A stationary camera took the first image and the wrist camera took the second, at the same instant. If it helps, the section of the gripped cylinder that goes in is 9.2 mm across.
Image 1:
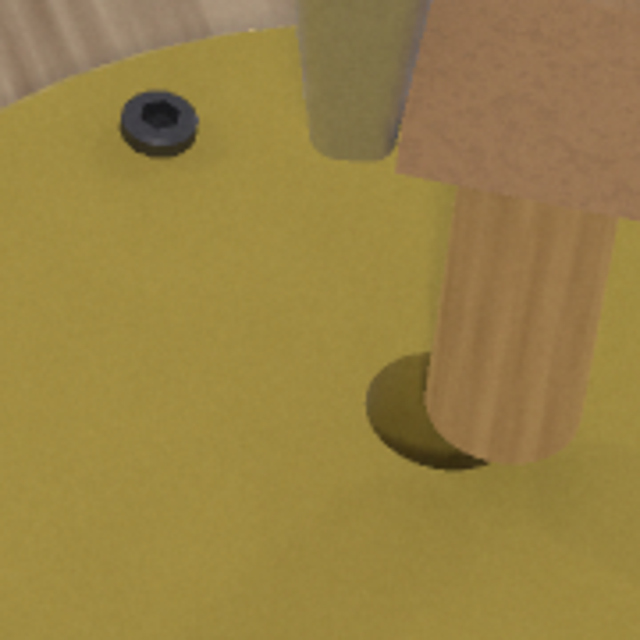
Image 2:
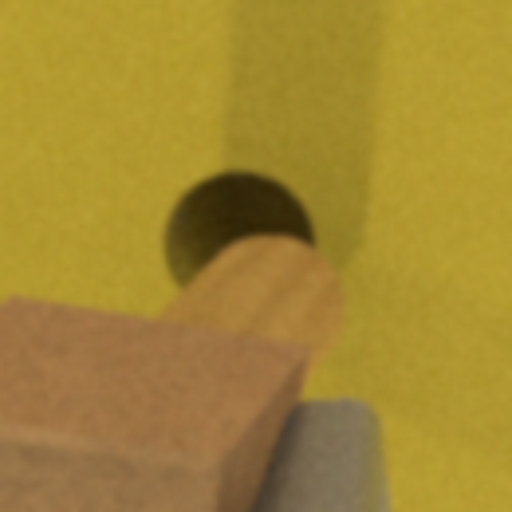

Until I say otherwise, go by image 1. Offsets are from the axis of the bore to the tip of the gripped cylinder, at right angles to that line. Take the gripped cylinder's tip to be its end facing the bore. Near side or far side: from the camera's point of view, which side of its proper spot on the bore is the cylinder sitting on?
Near side
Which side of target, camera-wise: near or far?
Near.
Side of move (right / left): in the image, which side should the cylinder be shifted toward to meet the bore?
Left
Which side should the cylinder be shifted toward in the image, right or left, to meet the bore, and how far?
Left, 3.3 mm
